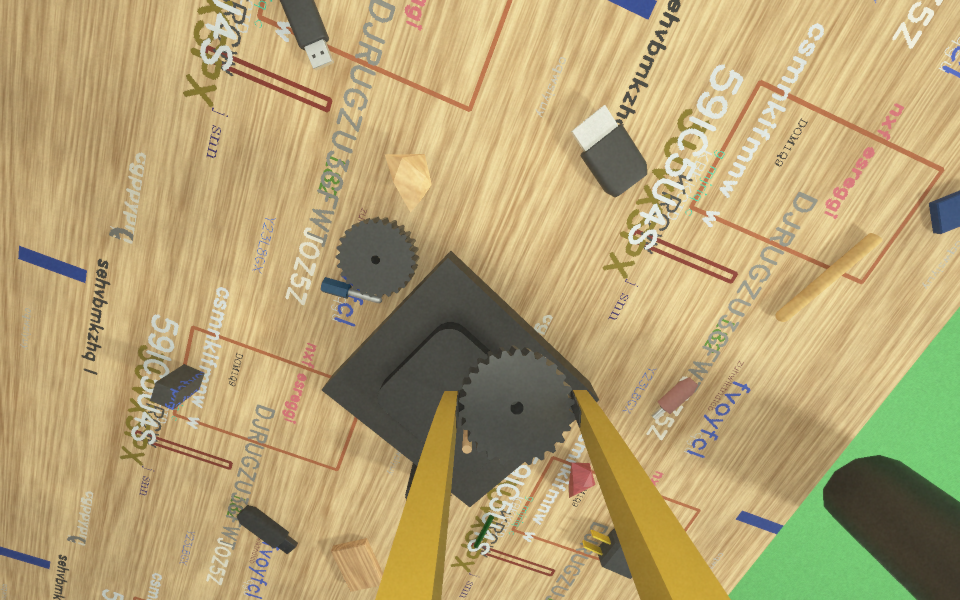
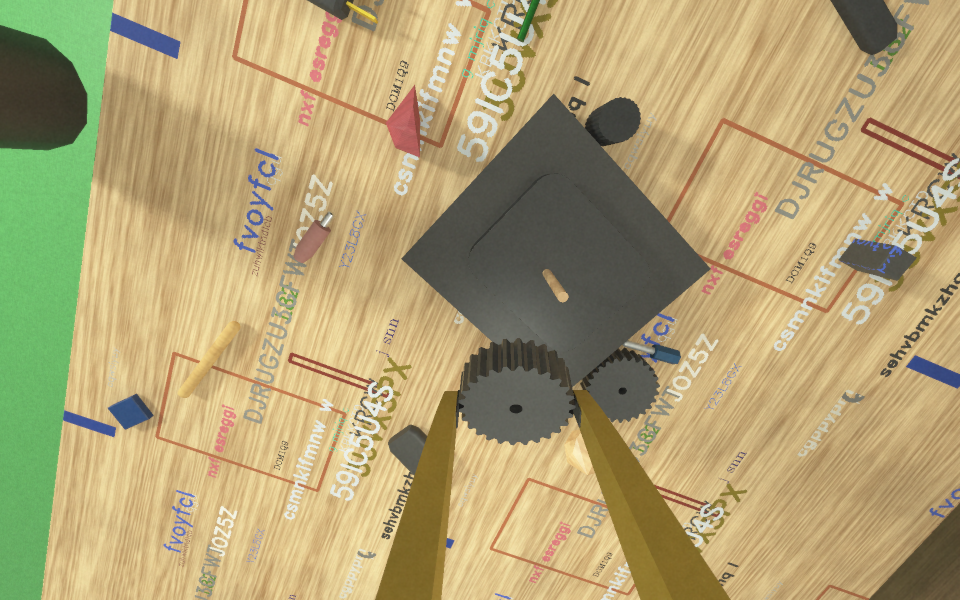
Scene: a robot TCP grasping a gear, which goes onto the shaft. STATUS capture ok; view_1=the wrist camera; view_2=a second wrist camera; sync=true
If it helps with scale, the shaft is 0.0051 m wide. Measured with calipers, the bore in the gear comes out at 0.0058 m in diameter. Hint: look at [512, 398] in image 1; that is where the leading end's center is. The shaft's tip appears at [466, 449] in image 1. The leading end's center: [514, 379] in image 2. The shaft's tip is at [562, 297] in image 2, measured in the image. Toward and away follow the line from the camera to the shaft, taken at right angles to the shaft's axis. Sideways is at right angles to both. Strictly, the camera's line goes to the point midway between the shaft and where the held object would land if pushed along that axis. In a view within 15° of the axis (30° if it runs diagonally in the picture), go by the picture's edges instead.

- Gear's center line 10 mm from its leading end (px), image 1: [514, 403]
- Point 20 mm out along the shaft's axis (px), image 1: [465, 475]
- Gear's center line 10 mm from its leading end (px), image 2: [515, 395]
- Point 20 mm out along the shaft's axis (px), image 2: [571, 310]
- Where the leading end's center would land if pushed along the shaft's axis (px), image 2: [513, 368]
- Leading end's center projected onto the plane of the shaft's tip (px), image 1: [510, 386]
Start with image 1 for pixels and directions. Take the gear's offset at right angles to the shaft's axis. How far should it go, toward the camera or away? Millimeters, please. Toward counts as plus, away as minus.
-36 mm
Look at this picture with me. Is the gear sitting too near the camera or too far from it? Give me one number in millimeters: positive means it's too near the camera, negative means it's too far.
+36 mm
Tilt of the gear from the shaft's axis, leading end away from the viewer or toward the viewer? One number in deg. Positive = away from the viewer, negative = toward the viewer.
17.5
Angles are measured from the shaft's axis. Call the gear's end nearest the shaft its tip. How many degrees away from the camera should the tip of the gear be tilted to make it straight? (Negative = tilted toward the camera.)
-17.5°
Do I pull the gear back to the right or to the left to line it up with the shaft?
left
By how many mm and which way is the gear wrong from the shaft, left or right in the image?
23 mm right
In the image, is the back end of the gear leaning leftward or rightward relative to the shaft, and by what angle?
Rightward, 2.7°
